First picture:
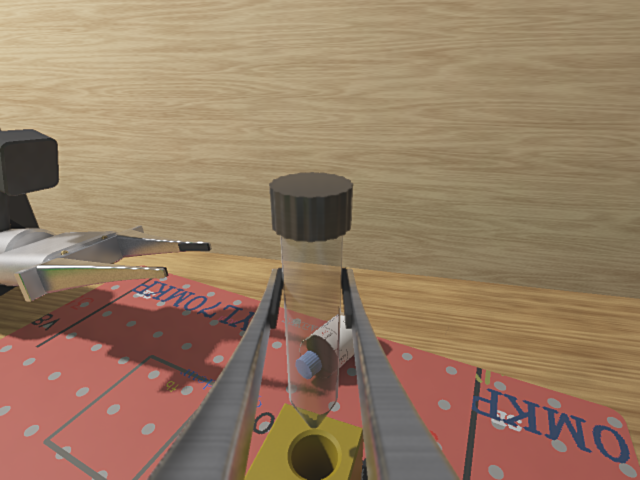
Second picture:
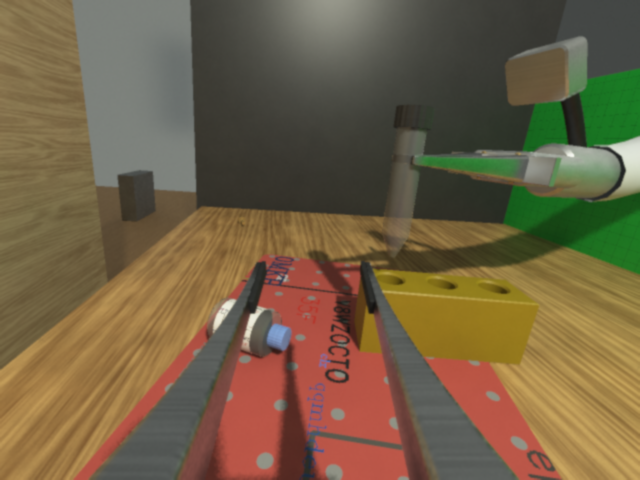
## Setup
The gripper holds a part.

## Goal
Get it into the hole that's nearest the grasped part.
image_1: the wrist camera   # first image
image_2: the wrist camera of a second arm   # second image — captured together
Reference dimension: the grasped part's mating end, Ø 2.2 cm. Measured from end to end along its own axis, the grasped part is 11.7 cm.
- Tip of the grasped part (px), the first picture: (313, 423)
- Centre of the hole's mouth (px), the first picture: (314, 453)
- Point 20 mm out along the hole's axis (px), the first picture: (313, 426)
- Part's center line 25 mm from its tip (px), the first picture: (313, 385)
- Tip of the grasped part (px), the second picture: (391, 256)
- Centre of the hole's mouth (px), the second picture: (389, 278)
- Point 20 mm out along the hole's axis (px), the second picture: (393, 256)
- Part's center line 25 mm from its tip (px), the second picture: (396, 227)
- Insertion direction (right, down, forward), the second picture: [-0.09, 0.95, 0.29]
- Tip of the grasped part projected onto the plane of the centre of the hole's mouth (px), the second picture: (388, 278)
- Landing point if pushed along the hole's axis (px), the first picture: (314, 450)
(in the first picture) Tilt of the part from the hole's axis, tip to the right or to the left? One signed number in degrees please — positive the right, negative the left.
-0.6
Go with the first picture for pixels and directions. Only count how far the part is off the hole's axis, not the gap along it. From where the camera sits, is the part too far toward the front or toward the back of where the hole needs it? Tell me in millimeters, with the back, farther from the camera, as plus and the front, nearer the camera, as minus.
+1.7 mm
